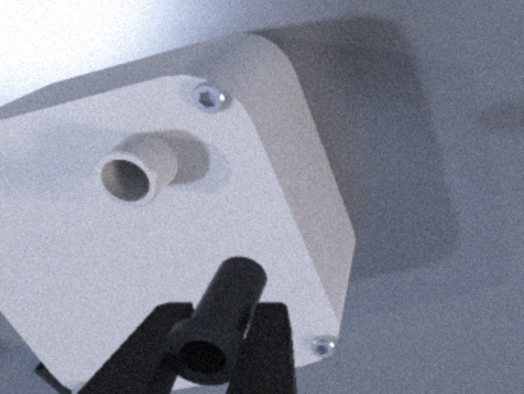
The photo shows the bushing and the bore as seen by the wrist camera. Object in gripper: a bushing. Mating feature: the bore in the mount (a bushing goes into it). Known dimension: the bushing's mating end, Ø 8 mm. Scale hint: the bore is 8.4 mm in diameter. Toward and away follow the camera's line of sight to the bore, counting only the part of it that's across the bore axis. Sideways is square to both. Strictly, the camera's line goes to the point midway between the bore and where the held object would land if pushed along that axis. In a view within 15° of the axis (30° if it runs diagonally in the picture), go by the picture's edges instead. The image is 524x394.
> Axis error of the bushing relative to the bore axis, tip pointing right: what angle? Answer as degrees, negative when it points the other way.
0
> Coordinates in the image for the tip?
[242, 276]
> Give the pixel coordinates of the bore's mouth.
[125, 180]
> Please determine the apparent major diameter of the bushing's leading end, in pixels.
50
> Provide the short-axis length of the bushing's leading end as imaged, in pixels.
38
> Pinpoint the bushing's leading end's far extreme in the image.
[229, 290]
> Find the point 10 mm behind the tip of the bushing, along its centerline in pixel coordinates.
[221, 319]
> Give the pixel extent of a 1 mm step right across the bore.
6.1
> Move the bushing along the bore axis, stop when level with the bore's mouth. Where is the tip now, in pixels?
[264, 229]
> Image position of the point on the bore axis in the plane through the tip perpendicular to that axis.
[79, 222]
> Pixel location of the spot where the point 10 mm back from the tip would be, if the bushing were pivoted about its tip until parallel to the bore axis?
[222, 319]
